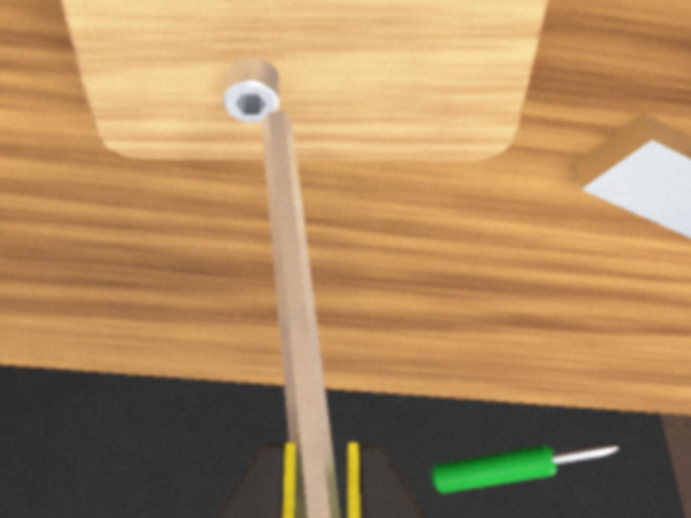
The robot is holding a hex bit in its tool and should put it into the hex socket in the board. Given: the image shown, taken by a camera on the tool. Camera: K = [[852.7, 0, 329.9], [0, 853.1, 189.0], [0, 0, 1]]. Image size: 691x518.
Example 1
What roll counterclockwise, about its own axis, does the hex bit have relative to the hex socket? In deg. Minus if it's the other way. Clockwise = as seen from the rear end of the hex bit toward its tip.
0.0
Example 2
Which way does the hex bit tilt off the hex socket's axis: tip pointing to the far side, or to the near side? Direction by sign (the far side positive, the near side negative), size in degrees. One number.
-0.4
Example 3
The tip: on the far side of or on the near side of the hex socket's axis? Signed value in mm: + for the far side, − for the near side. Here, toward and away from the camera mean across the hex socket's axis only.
-4.3
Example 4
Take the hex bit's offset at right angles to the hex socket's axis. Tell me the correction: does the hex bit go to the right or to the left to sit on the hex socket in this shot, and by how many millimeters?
To the left, 4.0 millimeters
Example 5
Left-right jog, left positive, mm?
4.0 mm
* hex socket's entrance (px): (250, 104)
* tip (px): (276, 119)
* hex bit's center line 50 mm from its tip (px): (310, 444)
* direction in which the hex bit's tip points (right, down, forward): [-0.11, -0.75, 0.66]
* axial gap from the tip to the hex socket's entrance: 7.6 mm
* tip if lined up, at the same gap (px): (247, 138)
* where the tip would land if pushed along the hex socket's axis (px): (278, 85)
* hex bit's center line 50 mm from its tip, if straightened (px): (256, 443)
